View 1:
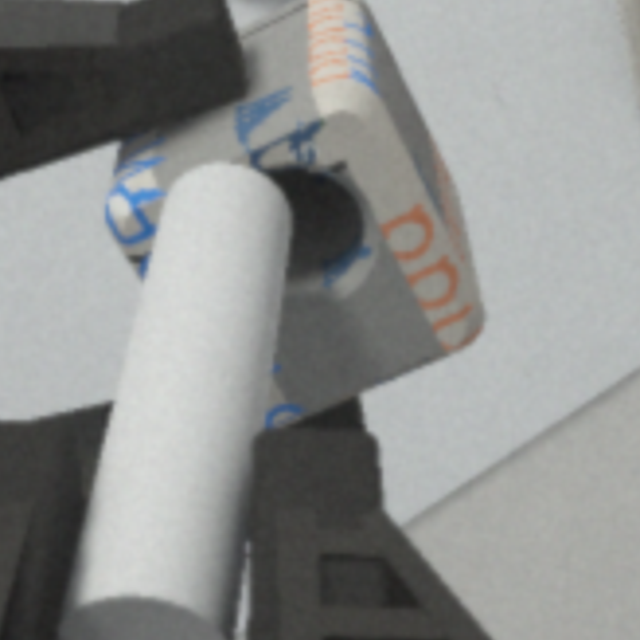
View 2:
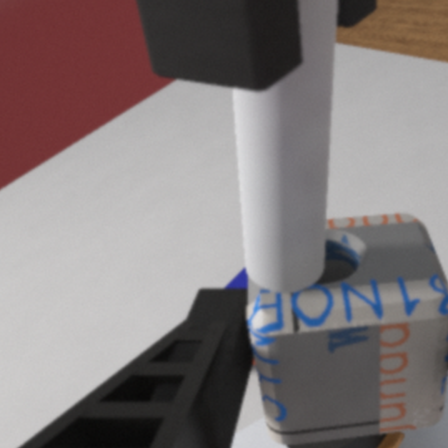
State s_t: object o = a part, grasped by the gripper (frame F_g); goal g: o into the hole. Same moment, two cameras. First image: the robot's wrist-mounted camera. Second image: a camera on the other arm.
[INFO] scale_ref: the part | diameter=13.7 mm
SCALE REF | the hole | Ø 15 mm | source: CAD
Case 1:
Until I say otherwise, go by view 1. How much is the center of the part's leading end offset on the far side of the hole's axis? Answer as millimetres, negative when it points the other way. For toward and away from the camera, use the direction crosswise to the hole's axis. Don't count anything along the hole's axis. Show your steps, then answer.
View 1: tip at [228, 214], hole at [296, 239]
View 2: tip at [285, 268], hole at [319, 254]
Let g be the gap along the axis, d the offset away from view 1's camera, and s the offset to the right in view 1
s ≈ -7.4 mm
In view 1 it looks -2.8 mm out along the axis: 0.47 g + 0.88 d + 0.04 s = -2.8
In view 2 it looks -2.1 mm out along the axis: 0.82 g - 0.26 d + 0.52 s = -2.1
Solving: g = 1.1 mm, d = -3.4 mm
Answer: -3.4
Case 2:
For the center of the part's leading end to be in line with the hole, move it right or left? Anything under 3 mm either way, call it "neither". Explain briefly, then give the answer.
Tip at [228, 214], hole at [296, 239]
Gap along the axis ≈ 1.1 mm
Pushed straight in, it lands at [228, 209]
Its miss has a component of 68.5 px left
Scale that way ≈ 9.29 px/mm
Offset = 68.5 / 9.29 = 7.4 mm
Answer: Right
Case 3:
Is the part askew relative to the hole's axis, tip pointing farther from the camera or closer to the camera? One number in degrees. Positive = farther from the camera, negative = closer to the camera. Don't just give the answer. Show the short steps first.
If it were straight, the part would be seen about 27° from end-on
It's seen about 35° from end-on
Its back end leans 35 - 27 = 8° farther from the camera, so its tip points closer to the camera
Answer: -8
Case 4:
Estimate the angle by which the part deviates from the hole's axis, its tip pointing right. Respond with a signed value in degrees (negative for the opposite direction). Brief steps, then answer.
Tip at [228, 214]
50 mm back along its center line: [161, 564]
If it were straight, that would be at [208, 506]
The difference has a component of 48.7 px left
At about 12.51 px/mm, that's 48.7 / 12.51 = 3.9 mm
Its back end leans asin(3.9 / 50) = 4° that way, so its tip points right
Answer: 4
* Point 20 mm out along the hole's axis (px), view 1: [297, 336]
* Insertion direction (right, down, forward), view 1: [0.01, -0.58, 0.81]
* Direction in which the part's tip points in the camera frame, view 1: [0.09, -0.68, 0.73]
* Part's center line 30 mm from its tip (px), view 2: [283, 119]
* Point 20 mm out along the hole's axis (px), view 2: [312, 157]
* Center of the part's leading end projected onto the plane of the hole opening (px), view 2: [285, 273]
